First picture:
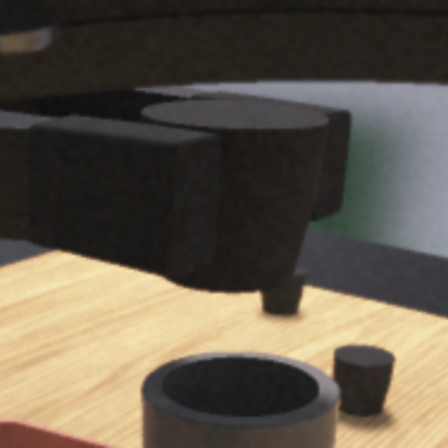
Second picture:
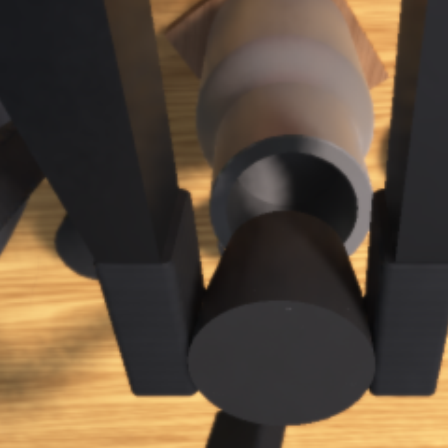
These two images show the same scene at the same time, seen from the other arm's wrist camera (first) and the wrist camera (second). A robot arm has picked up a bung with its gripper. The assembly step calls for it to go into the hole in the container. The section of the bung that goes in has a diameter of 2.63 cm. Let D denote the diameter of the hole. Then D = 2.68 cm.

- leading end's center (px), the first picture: (226, 269)
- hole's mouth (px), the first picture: (240, 384)
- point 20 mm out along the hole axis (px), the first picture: (245, 269)
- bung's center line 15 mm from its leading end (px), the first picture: (231, 179)
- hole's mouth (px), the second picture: (292, 213)
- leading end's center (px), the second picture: (286, 261)
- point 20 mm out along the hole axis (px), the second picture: (296, 272)
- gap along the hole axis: 19.9 mm
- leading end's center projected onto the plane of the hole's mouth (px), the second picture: (282, 203)
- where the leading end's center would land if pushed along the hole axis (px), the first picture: (222, 384)
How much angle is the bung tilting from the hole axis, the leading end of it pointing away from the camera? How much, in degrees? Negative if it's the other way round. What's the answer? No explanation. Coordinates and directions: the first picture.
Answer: 5
